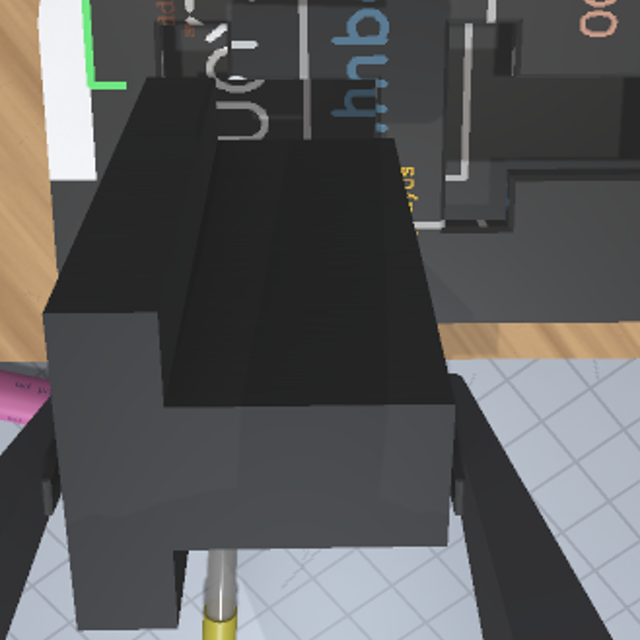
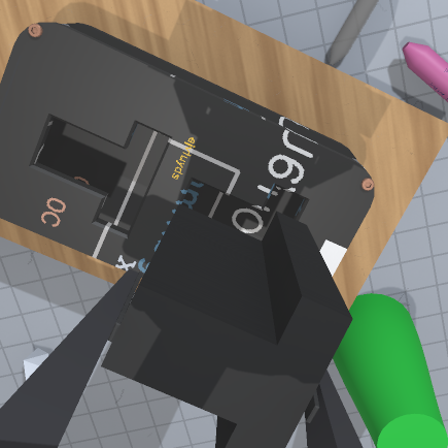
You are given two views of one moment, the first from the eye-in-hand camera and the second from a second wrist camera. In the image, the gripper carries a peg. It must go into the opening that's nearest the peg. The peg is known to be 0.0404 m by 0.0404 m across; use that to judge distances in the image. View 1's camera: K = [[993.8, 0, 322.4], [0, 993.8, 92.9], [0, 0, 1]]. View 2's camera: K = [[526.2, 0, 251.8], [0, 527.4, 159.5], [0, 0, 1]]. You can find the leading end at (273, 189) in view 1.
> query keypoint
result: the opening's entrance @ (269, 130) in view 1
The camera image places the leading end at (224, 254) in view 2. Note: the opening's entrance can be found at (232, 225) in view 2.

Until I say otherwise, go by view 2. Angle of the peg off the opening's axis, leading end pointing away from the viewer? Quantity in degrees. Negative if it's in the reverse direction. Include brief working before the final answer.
Leading end at (224, 254)
50 mm back along its center line: (218, 322)
If it were straight, that would be at (213, 343)
The difference has a component of 20.3 px toward the viewer
At about 3.83 px/mm, that's 20.3 / 3.83 = 5.3 mm
Its tail end leans asin(5.3 / 50) = 6° that way, so its leading end points away from the viewer
Answer: 6
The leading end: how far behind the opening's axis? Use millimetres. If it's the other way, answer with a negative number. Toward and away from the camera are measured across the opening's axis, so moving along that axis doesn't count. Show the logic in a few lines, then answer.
View 2: leading end at (224, 254), opening at (232, 225)
View 1: leading end at (273, 189), opening at (269, 130)
Let g be the gap along the axis, d the offset away from view 2's camera, and s the offset to the right in view 2
s ≈ -1.7 mm
In view 2 it looks 9.4 mm out along the axis: 0.36 g + 0.93 d + 0.01 s = 9.4
In view 1 it looks 9.7 mm out along the axis: 0.28 g - 0.83 d + 0.48 s = 9.7
Solving: g = 31.5 mm, d = -2.1 mm
Answer: -2.1
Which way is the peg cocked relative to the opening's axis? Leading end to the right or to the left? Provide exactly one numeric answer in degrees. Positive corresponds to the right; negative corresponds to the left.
-1
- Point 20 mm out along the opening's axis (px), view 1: (264, 160)
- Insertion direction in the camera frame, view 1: [0.00, -0.24, 0.97]
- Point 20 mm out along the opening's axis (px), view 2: (230, 246)
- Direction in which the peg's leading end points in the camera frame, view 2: [-0.03, -0.14, 0.99]
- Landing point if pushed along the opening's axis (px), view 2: (228, 220)
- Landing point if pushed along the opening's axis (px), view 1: (281, 136)
